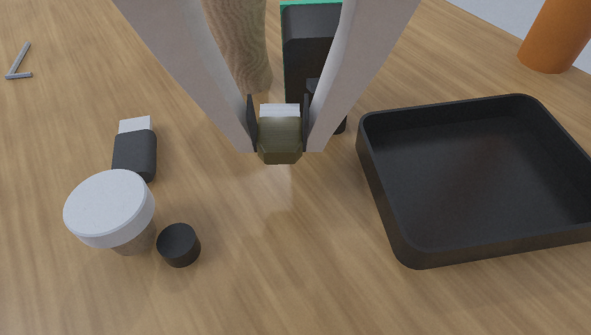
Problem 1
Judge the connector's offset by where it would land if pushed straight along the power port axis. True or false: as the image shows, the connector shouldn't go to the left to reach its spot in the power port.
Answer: True
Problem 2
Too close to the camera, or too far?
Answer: Too close.
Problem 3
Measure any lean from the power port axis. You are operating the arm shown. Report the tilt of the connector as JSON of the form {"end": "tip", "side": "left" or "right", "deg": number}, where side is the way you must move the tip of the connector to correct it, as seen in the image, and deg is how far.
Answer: {"end": "tip", "side": "left", "deg": 1.8}
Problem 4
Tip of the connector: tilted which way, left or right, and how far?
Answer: 1.8° to the right
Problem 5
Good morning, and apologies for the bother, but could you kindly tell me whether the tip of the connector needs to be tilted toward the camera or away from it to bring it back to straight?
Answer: Away
